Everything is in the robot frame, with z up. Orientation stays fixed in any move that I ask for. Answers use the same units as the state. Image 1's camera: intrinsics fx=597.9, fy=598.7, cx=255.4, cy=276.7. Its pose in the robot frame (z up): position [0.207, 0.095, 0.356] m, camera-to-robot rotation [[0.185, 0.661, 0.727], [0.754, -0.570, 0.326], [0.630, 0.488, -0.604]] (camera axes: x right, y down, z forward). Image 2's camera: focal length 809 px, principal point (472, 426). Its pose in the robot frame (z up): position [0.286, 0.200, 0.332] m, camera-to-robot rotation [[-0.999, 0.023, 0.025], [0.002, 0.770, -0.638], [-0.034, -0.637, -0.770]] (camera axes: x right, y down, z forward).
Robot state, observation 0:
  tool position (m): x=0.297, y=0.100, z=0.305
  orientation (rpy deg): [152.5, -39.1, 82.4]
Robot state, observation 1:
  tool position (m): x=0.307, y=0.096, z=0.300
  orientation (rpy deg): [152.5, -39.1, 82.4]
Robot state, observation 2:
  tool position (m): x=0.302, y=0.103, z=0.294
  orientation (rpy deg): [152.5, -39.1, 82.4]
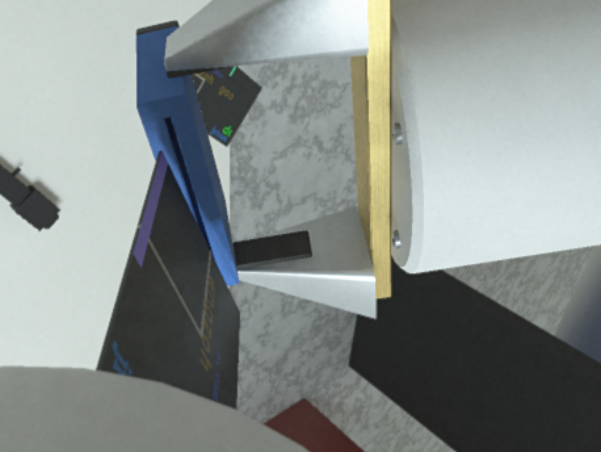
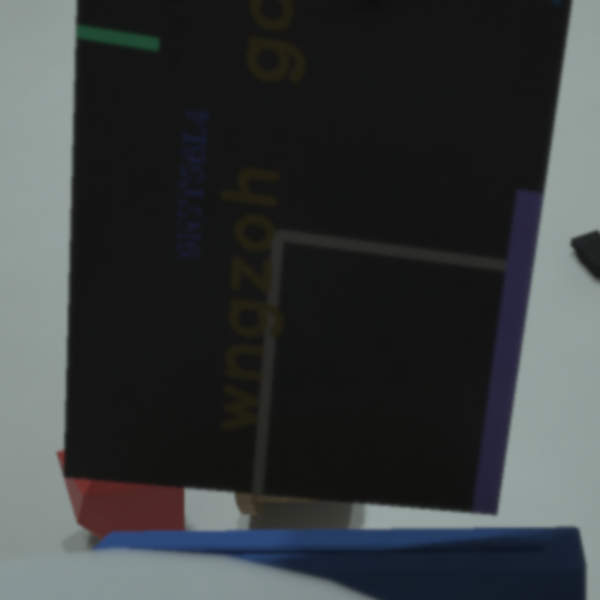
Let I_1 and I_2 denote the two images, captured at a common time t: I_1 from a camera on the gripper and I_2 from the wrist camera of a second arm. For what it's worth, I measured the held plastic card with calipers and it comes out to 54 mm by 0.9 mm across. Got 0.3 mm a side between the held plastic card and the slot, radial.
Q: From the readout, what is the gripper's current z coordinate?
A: 0.294

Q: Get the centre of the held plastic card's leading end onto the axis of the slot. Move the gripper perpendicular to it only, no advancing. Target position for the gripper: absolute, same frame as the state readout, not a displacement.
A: x=0.297, y=0.103, z=0.294

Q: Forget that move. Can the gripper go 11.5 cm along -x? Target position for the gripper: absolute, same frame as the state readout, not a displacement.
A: x=0.187, y=0.103, z=0.294

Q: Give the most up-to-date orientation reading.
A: [152.5, -39.1, 82.4]

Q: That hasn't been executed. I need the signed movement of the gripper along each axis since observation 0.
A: x=0.005, y=0.003, z=-0.011
